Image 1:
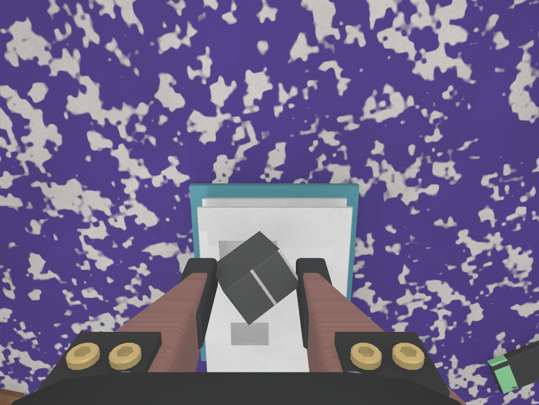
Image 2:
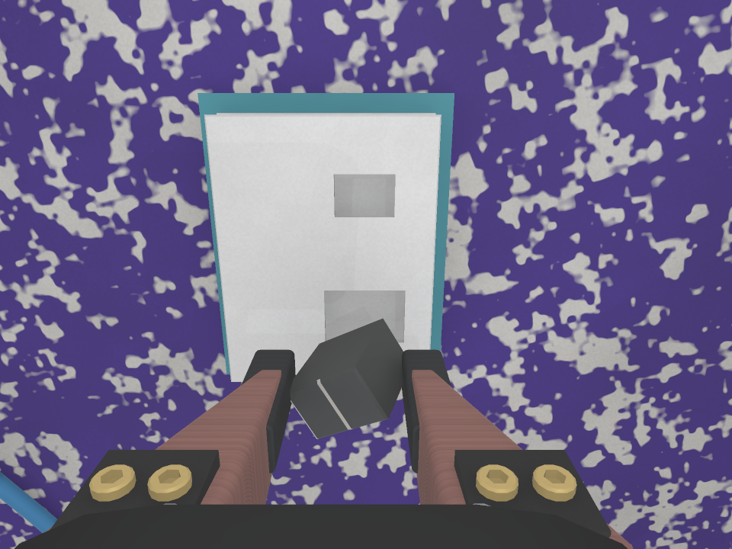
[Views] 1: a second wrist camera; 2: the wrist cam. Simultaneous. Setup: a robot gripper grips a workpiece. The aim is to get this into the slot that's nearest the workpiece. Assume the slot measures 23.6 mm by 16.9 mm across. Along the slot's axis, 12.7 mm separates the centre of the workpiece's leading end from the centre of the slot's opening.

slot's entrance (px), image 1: (248, 259)
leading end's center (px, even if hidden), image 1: (246, 263)
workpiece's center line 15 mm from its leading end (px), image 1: (257, 278)
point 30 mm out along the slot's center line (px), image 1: (243, 299)
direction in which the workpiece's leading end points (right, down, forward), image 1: [-0.31, -0.19, 0.93]
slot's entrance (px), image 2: (364, 317)
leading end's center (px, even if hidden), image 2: (364, 352)
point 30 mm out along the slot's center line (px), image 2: (364, 368)
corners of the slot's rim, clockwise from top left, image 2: (323, 290), (405, 290), (403, 342), (325, 342)
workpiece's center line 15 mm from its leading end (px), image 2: (346, 385)
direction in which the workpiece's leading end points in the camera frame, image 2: [0.31, -0.41, 0.85]
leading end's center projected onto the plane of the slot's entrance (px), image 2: (365, 332)
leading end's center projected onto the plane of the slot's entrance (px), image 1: (247, 248)
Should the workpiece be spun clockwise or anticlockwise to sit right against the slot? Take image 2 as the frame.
clockwise
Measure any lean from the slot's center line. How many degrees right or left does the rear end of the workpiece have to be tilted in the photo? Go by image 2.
18° right.
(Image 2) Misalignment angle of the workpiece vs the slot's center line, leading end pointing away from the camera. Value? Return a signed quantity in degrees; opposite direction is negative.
-6
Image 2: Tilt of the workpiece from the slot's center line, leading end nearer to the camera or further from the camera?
nearer
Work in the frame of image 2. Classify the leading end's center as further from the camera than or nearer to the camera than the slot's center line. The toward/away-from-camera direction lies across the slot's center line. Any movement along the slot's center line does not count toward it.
further
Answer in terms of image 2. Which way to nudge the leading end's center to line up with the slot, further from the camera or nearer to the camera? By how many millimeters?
4.9 mm nearer
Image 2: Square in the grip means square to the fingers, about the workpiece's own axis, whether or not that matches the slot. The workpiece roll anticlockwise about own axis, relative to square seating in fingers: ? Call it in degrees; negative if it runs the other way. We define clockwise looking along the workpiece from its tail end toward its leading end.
+32
